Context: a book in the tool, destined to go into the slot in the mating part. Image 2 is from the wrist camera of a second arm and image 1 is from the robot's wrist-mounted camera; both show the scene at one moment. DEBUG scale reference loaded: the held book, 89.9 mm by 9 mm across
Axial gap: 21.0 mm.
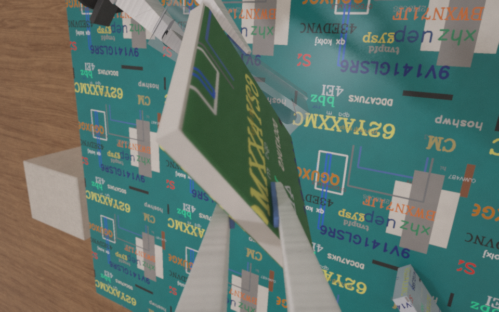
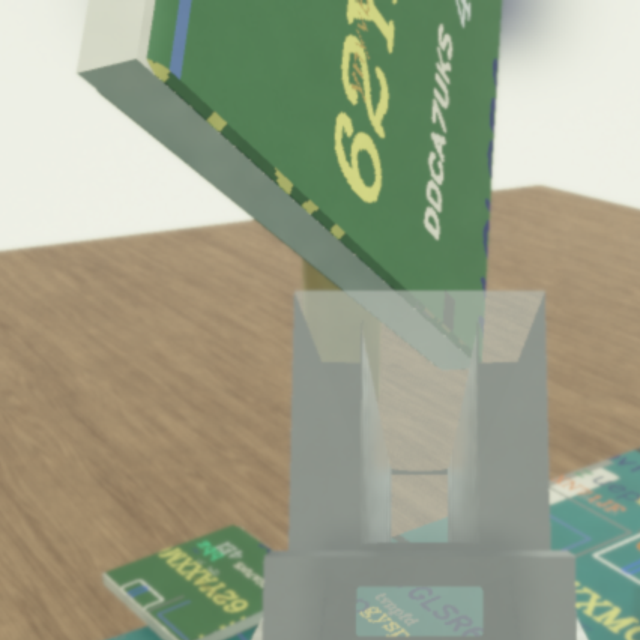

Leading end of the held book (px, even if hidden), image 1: (248, 85)
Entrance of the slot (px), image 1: (234, 81)
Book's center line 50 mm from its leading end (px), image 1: (252, 150)
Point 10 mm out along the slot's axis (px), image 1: (234, 89)
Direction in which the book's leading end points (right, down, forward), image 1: [-0.03, -0.67, 0.74]
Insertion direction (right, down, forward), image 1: [-0.02, -0.60, 0.80]
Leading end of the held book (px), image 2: (339, 265)
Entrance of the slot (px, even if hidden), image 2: (419, 419)
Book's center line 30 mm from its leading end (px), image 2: (358, 64)
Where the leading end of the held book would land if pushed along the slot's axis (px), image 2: (337, 422)
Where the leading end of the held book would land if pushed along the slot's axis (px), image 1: (248, 69)
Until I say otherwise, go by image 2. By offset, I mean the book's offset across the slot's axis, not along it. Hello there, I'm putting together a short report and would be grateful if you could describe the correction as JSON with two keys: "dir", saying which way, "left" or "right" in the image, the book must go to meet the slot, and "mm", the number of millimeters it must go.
{"dir": "right", "mm": 10}
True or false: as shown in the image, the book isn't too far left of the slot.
False
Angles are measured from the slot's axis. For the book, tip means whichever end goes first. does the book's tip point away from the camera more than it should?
no
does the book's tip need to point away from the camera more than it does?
yes
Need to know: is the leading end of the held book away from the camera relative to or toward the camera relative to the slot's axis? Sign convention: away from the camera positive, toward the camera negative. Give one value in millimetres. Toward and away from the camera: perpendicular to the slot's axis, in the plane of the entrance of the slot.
2
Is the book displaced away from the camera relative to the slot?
Yes
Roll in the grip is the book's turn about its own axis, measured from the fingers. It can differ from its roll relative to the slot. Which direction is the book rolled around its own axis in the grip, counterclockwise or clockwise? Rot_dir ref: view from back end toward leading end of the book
Counterclockwise
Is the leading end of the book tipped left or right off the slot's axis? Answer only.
Left
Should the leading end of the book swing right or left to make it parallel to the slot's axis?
Right
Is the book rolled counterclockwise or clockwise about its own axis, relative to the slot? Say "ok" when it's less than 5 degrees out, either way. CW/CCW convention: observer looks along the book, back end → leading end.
Clockwise
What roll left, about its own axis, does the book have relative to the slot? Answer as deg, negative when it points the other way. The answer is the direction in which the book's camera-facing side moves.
24
